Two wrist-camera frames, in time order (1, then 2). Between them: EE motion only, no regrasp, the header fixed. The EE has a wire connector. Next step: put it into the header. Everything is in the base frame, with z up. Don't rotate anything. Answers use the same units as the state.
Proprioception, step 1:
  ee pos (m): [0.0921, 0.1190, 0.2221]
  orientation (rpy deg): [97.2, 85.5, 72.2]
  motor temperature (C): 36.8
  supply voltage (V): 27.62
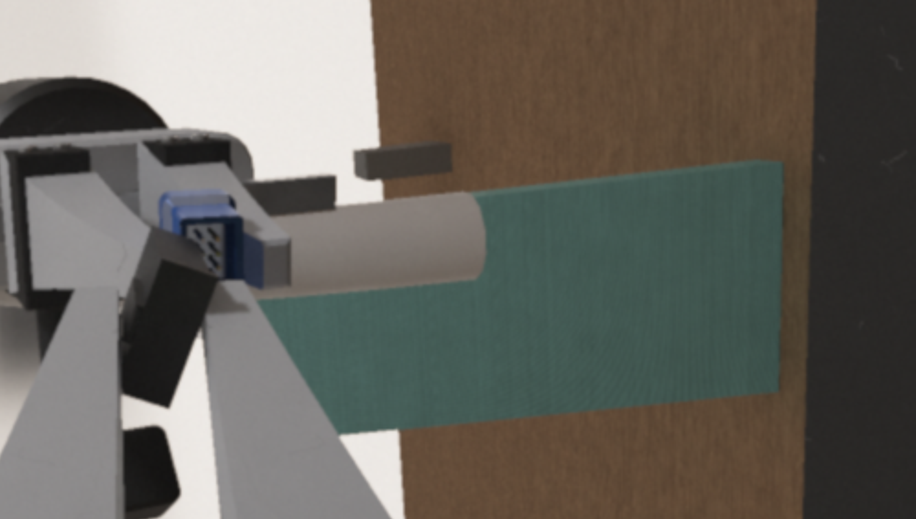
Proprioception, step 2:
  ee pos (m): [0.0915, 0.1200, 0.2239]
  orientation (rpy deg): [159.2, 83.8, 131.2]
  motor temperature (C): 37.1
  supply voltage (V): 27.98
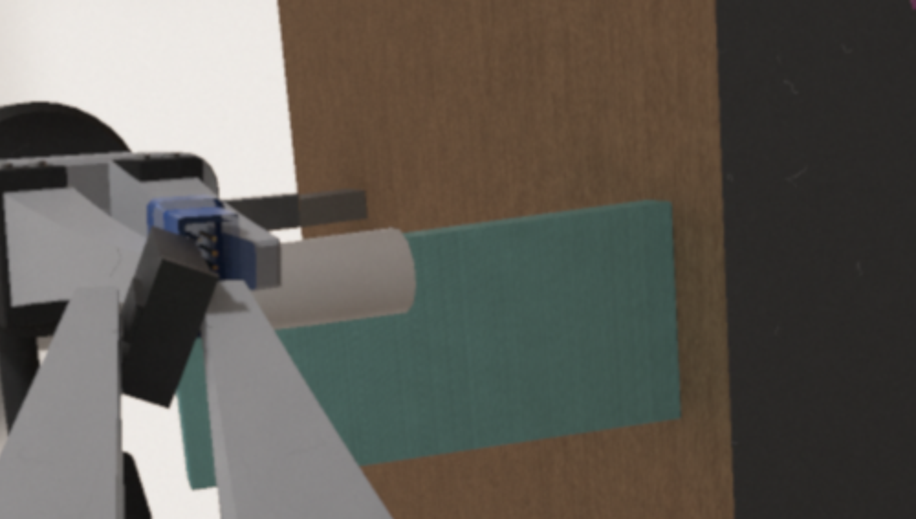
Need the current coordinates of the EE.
[0.0915, 0.1200, 0.2239]
